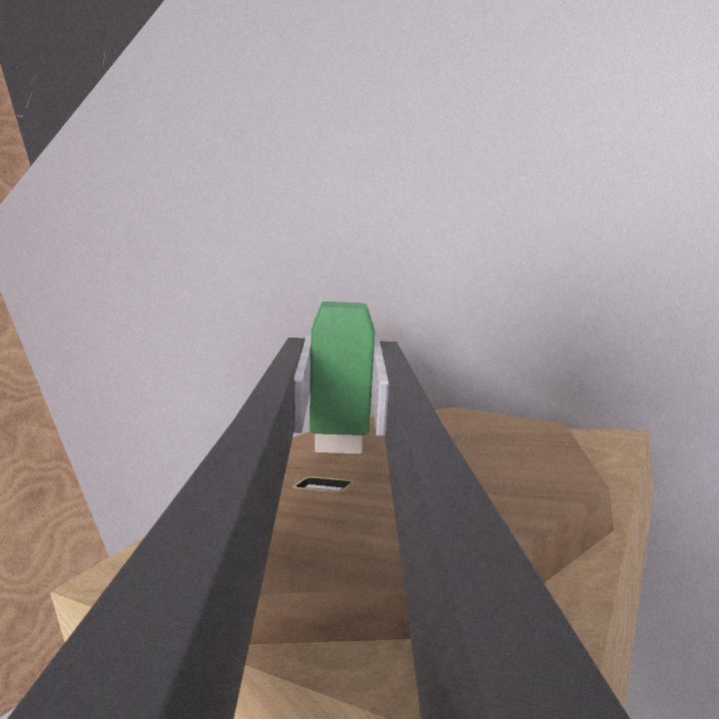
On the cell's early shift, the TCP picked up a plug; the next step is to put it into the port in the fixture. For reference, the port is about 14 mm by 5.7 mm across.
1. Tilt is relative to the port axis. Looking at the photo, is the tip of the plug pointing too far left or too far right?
It's pointing too far left.

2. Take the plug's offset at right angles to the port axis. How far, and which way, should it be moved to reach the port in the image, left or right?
5.7 mm left

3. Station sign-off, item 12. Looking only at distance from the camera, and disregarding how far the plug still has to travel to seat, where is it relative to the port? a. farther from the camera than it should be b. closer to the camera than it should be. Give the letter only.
a

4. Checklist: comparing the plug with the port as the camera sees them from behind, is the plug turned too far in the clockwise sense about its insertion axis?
No

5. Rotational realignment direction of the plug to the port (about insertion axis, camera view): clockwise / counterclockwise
clockwise

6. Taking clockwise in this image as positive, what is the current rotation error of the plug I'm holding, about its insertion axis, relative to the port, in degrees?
-32.8°

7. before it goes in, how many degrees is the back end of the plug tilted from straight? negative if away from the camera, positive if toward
+9.7°

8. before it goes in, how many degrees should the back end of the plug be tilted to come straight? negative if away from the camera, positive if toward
-9.7°

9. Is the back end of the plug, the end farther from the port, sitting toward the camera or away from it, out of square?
Toward the camera
